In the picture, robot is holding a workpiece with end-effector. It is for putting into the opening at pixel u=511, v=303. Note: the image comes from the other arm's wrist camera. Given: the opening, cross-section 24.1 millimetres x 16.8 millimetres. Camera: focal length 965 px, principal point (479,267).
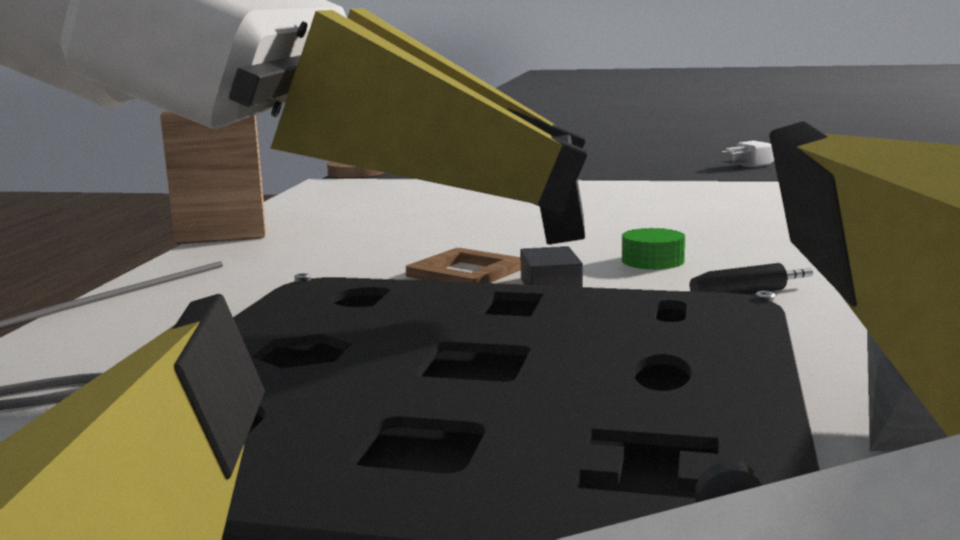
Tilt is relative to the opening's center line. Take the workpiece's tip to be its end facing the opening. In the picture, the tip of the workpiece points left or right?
right

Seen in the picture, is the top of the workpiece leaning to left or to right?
left

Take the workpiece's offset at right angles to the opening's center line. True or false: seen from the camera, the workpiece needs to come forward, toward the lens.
True

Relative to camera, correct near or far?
Near

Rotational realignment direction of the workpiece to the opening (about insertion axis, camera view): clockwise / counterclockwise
clockwise

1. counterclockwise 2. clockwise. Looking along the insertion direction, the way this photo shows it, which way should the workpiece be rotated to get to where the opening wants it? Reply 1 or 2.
2

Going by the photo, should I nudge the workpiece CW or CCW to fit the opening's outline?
Nudge it 8° CW.

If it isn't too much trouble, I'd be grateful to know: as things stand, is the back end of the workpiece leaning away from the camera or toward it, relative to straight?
Toward

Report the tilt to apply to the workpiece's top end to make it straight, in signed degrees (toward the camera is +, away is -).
-8°

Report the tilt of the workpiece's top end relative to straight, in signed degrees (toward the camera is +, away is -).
+8°

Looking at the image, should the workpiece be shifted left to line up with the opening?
Yes

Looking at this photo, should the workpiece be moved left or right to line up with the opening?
It should be moved left.

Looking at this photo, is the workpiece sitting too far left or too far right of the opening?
It's sitting too far right.
